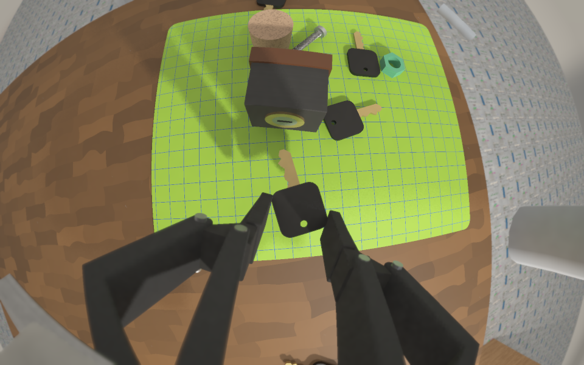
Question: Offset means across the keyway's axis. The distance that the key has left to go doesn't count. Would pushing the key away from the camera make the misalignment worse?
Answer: Yes
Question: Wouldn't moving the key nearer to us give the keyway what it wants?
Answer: Yes
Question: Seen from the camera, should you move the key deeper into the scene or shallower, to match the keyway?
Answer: Shallower
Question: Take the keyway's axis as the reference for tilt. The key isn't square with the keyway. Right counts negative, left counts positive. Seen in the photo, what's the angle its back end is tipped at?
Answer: -22°
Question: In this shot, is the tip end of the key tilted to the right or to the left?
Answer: It's tilted to the left.
